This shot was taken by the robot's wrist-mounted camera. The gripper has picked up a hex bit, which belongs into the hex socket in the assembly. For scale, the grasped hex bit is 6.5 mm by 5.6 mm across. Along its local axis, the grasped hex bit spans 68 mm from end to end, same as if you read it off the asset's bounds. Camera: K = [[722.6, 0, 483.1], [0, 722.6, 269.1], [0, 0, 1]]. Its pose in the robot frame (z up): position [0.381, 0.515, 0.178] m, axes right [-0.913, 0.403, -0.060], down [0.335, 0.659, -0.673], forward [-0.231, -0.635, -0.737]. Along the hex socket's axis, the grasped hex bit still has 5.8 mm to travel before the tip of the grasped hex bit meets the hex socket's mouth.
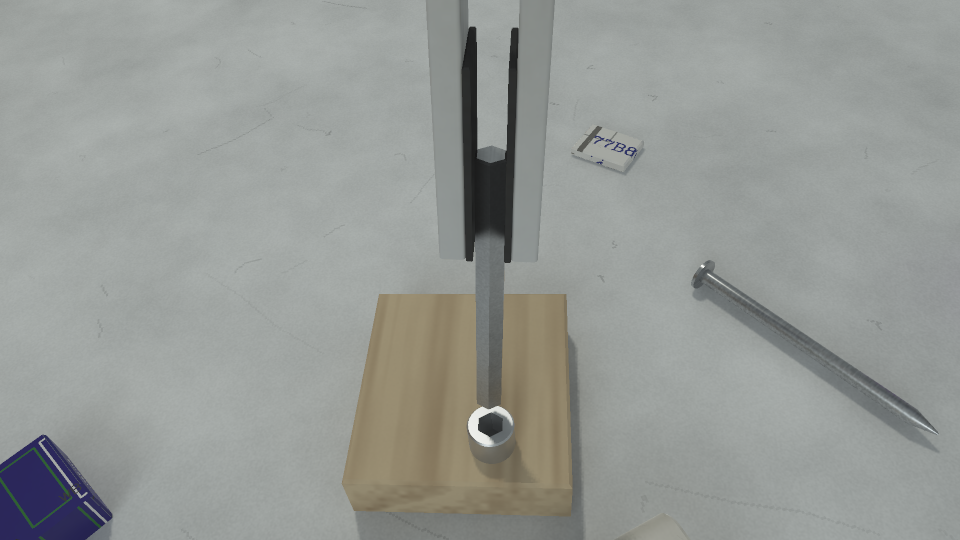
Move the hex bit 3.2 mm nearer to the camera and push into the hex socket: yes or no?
No. Tilt the hex bit's top 4 deg to the left and 5 deg nearer to the camera, pivoting on its leading end. Then make that move, and slide it straight in.
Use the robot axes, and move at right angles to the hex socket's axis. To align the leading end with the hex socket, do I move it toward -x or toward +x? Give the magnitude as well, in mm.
1.3 mm +x
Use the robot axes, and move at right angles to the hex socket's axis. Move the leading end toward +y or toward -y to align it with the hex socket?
+y
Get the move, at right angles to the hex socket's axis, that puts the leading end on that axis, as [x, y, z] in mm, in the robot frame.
[1.3, 3.0, 0.0]
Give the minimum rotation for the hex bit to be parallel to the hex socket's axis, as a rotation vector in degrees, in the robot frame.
[-4, 5, 0]
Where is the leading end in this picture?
(489, 399)
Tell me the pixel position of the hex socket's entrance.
(490, 424)
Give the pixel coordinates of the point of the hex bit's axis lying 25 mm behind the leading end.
(489, 325)
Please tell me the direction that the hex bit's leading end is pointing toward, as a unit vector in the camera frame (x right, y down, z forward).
[0.00, 0.75, 0.67]
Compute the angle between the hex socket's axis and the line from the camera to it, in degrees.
30
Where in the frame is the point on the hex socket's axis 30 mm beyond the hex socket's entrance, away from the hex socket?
(482, 349)
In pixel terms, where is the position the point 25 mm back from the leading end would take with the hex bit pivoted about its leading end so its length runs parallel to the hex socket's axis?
(482, 335)
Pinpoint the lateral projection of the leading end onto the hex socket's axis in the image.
(489, 411)
